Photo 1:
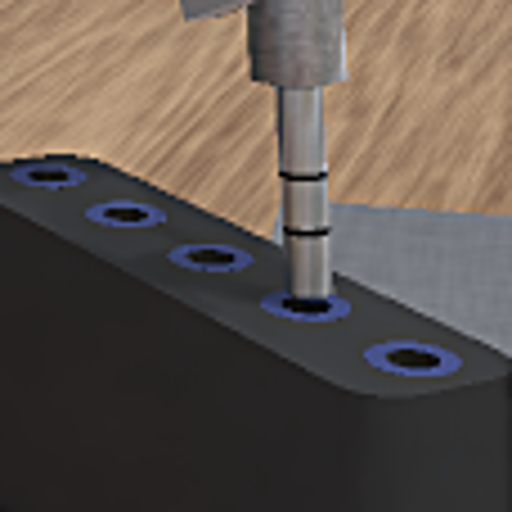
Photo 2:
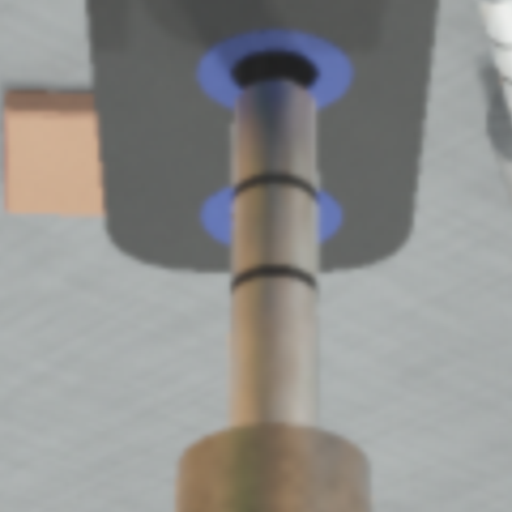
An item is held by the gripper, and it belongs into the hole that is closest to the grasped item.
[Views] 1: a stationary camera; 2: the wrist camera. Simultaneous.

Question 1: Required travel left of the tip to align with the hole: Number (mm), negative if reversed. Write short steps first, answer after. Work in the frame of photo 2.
Tip at x=274, y=95, hole at x=275, y=73
Gap along the axis ≈ 1.4 mm
Pushed straight in, it lands at x=274, y=80
Its miss has a component of 0.1 px left
Scale that way ≈ 12.77 px/mm
Offset = 0.1 / 12.77 = 0.0 mm
Final answer: 0.0
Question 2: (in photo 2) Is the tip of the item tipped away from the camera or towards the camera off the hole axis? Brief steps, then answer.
If it were straight, the item would be seen about 58° from end-on
It's seen about 54° from end-on
Its tail end leans 58 - 54 = 4° towards the camera, so its tip points away from the camera
Final answer: Away
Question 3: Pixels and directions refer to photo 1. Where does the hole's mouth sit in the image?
x=305, y=305
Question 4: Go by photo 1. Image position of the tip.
x=310, y=297
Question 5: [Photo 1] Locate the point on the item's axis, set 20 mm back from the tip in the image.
x=302, y=150
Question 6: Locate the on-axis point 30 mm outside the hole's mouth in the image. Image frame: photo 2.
x=275, y=457
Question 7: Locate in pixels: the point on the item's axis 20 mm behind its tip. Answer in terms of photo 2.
x=274, y=333
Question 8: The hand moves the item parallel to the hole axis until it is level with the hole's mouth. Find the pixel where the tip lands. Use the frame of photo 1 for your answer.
x=310, y=307
